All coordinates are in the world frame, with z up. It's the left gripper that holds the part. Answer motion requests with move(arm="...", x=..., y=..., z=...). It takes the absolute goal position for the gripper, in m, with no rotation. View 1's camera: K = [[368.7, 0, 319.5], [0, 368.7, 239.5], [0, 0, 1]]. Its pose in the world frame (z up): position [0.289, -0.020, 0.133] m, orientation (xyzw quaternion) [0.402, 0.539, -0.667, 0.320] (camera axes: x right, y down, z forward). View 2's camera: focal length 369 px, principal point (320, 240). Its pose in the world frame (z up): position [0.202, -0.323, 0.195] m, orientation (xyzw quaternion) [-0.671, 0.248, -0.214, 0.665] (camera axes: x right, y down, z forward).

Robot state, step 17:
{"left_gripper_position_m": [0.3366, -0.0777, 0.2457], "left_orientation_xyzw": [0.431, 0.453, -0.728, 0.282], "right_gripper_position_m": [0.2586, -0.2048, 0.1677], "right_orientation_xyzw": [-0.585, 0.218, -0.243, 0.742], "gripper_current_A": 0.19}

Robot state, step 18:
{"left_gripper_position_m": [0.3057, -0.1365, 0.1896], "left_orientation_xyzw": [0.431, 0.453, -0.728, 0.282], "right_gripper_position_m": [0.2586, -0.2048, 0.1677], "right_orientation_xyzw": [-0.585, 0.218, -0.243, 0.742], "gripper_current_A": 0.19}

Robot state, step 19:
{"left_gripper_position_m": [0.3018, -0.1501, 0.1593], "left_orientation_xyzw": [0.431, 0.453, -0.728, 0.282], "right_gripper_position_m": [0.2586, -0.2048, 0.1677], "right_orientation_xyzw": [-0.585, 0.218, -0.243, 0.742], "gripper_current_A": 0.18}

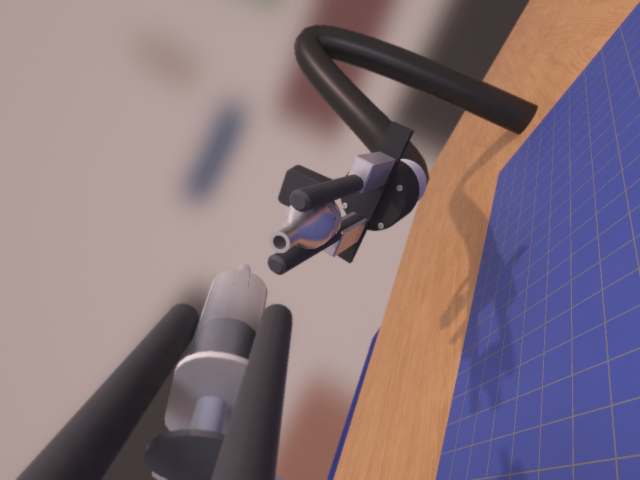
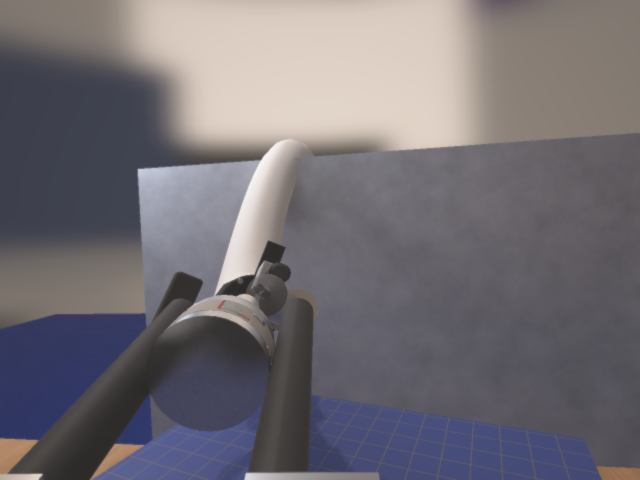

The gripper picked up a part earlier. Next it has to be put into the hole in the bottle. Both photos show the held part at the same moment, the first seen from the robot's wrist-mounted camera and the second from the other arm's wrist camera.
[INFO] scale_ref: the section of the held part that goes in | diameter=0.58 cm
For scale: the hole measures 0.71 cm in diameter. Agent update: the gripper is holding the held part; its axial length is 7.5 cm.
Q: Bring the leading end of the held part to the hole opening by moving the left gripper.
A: move(arm="left", x=0.2823, y=-0.1739, z=0.1568)

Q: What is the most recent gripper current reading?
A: 0.18 A

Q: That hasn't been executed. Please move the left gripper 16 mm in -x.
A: move(arm="left", x=0.2858, y=-0.1501, z=0.1593)
